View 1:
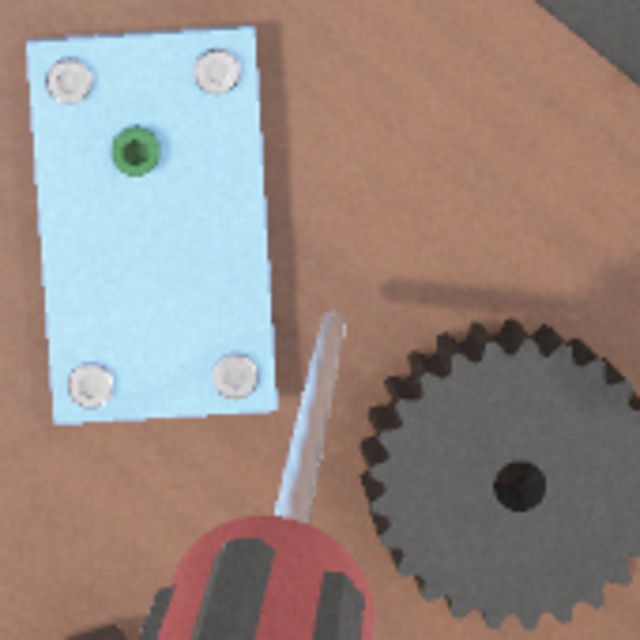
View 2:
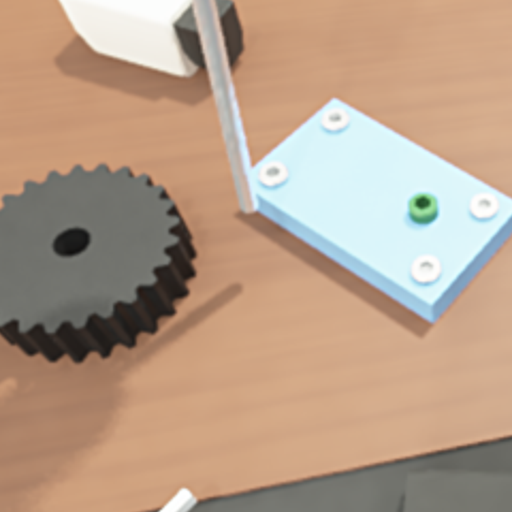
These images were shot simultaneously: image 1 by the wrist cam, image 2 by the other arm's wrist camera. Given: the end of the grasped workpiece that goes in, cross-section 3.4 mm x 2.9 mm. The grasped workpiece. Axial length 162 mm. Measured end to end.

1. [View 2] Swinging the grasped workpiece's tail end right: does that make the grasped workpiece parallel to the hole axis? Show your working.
Tip at [249, 208]
30 mm back along its center line: [221, 81]
If it were straight, that would be at [206, 100]
The difference has a component of 16.9 px right
At about 6.13 px/mm, that's 16.9 / 6.13 = 2.8 mm
Its tail end leans asin(2.8 / 30) = 5° that way, so its tip points left
Final answer: no
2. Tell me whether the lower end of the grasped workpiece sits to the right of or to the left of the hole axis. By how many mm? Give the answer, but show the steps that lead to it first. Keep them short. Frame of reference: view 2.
Tip at [249, 208], hole at [422, 202]
Gap along the axis ≈ 6.4 mm
Pushed straight in, it lands at [257, 226]
Its miss has a component of 166.4 px left
Scale that way ≈ 4.89 px/mm
Offset = 166.4 / 4.89 = 34.0 mm
Final answer: 34.0 mm left
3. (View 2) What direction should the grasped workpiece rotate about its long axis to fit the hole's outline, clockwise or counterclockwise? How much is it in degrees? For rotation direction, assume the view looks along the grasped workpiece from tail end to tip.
Unclear from this view: probably between 10° clockwise and 26° counterclockwise. A closer look or another angle would help.
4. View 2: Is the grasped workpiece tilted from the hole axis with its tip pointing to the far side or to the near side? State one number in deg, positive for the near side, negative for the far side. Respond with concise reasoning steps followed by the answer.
Tip at [249, 208]
30 mm back along its center line: [221, 81]
If it were straight, that would be at [206, 100]
The difference has a component of 18.8 px to the far side
At about 4.09 px/mm, that's 18.8 / 4.09 = 4.6 mm
Its tail end leans asin(4.6 / 30) = 9° that way, so its tip points to the near side
Final answer: 9
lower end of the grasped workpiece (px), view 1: [334, 321]
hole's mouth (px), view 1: [135, 153]
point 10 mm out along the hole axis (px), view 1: [134, 163]
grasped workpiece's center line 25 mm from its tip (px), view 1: [320, 383]
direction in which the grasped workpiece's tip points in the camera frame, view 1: [0.18, -0.19, 0.97]
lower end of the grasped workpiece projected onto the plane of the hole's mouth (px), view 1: [329, 311]
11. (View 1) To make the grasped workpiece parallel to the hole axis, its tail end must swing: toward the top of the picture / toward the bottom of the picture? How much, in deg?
4° up
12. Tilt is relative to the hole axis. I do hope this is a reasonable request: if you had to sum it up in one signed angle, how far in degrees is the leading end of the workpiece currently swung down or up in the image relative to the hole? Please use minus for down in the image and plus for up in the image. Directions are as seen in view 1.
+4°
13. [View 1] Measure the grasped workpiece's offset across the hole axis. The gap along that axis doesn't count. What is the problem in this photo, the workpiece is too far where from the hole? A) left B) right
B
